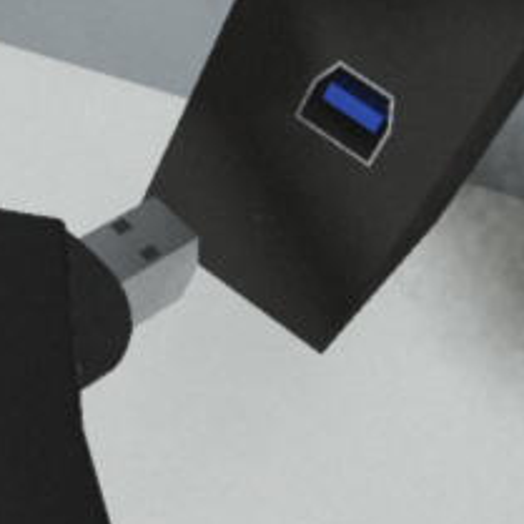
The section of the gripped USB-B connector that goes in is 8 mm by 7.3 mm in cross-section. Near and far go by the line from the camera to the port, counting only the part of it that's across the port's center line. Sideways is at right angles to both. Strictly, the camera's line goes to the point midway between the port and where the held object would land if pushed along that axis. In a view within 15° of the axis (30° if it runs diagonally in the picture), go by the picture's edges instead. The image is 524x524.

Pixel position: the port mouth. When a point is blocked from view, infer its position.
(349, 110)
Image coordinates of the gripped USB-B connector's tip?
(164, 242)
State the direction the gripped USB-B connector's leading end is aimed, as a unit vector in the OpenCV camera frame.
[0.71, -0.39, 0.59]
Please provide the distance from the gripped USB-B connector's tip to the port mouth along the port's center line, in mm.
30 mm
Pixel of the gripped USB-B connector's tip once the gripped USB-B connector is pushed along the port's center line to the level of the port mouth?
(317, 104)
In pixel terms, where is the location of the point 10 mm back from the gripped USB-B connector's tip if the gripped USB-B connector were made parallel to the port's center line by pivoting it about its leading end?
(103, 297)
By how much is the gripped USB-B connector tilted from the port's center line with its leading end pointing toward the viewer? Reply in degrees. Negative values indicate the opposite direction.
2.7
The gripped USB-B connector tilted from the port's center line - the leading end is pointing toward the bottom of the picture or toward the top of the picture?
Down
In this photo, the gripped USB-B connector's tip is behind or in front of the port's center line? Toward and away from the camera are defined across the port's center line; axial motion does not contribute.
Behind
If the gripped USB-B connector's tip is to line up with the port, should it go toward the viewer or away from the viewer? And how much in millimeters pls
Toward, 2 mm
